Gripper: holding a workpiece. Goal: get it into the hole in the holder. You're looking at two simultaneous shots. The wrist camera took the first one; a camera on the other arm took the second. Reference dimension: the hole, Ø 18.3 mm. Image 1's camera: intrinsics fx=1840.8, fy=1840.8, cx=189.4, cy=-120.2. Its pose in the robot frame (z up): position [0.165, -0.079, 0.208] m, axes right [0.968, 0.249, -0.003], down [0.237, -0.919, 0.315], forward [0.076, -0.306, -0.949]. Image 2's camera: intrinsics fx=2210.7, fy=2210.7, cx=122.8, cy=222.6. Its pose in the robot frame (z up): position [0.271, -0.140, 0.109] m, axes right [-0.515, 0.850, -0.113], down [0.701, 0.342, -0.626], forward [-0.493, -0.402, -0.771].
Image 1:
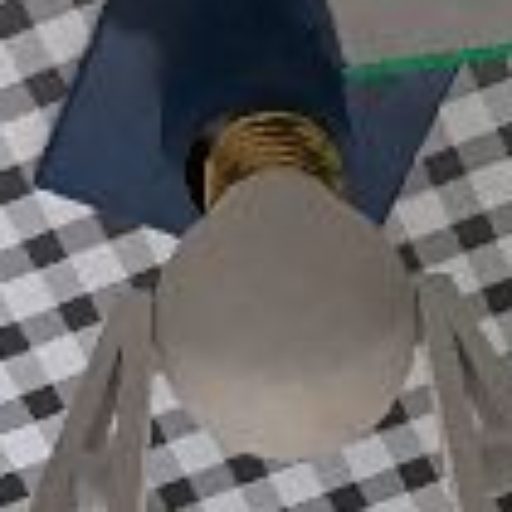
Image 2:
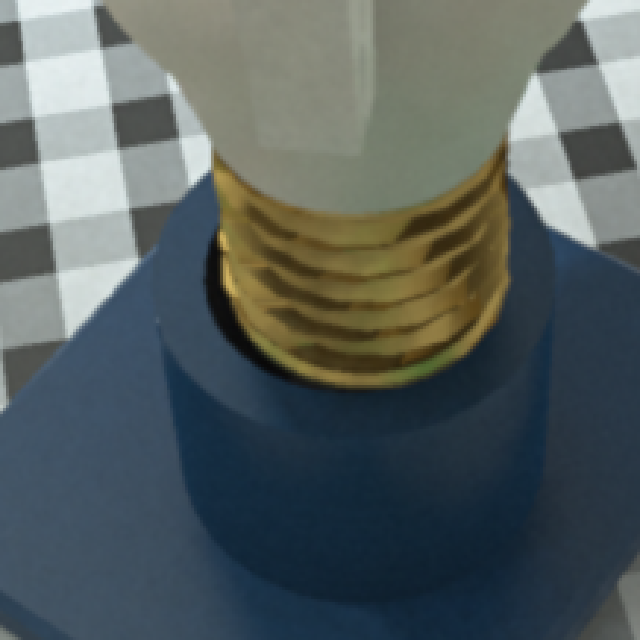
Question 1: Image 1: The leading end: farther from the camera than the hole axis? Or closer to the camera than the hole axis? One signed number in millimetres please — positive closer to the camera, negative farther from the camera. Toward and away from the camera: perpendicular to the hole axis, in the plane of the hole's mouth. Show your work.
Image 1: leading end at [272, 168], hole at [258, 173]
Image 2: leading end at [365, 282], hole at [351, 270]
Let g be the gap along the axis, d the offset away from image 1's camera, and s the offset to the right in image 1
s ≈ 1.8 mm
In image 1 it looks -0.5 mm out along the axis: 0.46 g + 0.89 d - 0.01 s = -0.5
In image 2 it looks -0.8 mm out along the axis: 0.61 g + 0.15 d - 0.78 s = -0.8
Solving: g = 1.3 mm, d = -1.2 mm
Final answer: +1.2
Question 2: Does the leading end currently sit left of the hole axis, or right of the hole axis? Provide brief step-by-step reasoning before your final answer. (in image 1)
Leading end at [272, 168], hole at [258, 173]
Gap along the axis ≈ 1.3 mm
Pushed straight in, it lands at [271, 163]
Its miss has a component of 14.0 px right
Scale that way ≈ 8.01 px/mm
Offset = 14.0 / 8.01 = 1.7 mm
Final answer: Right
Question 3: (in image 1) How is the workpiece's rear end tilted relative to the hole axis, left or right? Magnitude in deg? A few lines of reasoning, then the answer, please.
Leading end at [272, 168]
30 mm back along its center line: [282, 296]
If it were straight, that would be at [282, 296]
The difference has a component of 0.0 px right
At about 9.21 px/mm, that's 0.0 / 9.21 = 0.0 mm
Its rear end leans asin(0.0 / 30) = 0° that way
Final answer: 0 degrees
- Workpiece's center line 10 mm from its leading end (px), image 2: [360, 175]
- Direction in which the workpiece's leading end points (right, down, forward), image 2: [0.11, 0.63, 0.77]
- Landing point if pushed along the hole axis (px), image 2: [366, 294]
